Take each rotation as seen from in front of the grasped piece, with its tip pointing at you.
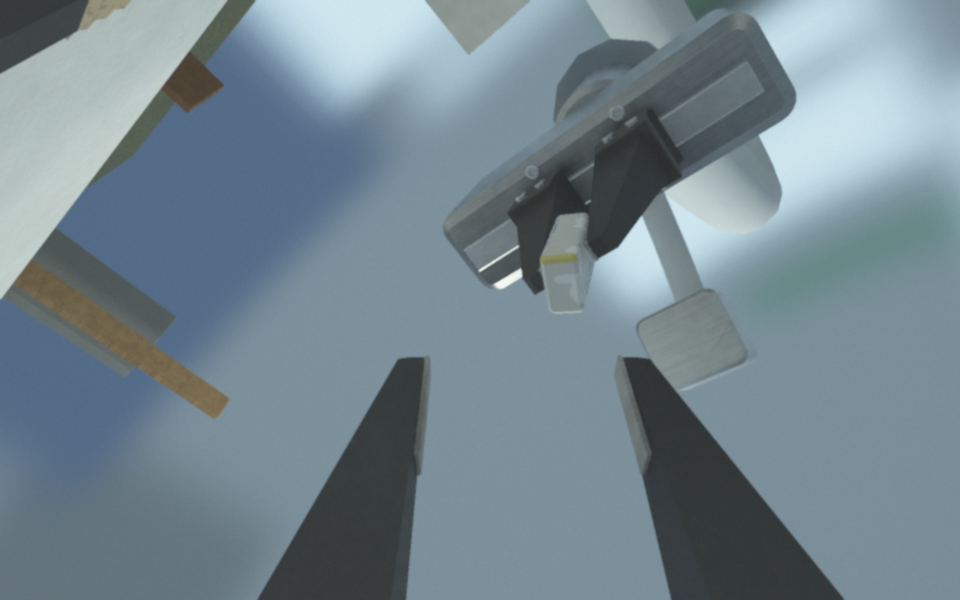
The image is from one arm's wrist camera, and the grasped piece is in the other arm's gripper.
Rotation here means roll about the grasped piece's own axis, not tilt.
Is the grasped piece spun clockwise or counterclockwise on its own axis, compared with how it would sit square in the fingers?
clockwise
